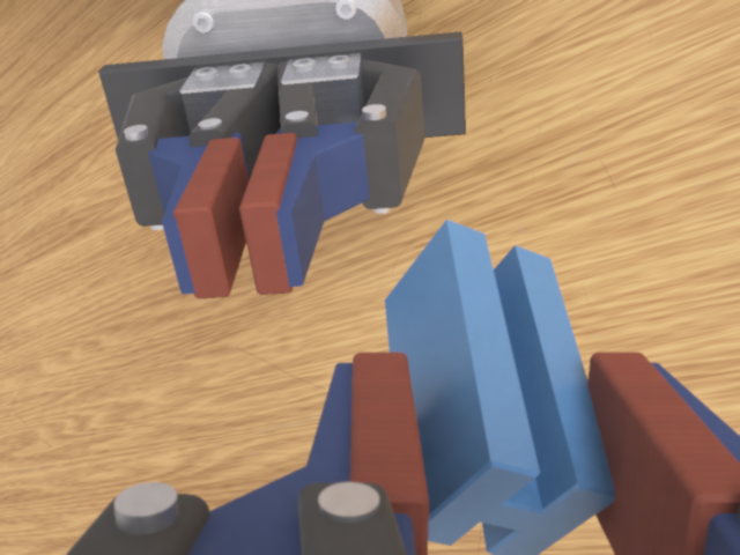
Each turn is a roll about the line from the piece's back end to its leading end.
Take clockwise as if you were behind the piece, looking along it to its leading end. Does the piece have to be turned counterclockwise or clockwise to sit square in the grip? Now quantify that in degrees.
Counterclockwise, 27°
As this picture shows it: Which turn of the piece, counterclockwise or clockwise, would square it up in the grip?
Counterclockwise
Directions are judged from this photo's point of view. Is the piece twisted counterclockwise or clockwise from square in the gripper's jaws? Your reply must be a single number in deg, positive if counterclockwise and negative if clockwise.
-27
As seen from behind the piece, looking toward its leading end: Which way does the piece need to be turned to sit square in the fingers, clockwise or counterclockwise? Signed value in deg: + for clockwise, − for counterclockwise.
-27
